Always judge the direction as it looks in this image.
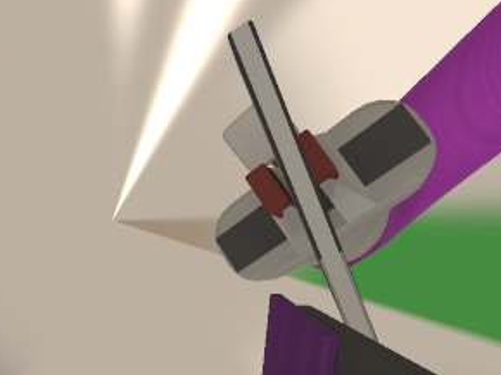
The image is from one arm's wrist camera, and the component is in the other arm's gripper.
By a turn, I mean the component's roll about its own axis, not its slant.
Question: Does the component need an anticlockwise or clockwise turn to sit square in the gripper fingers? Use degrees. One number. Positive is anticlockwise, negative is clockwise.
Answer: 13
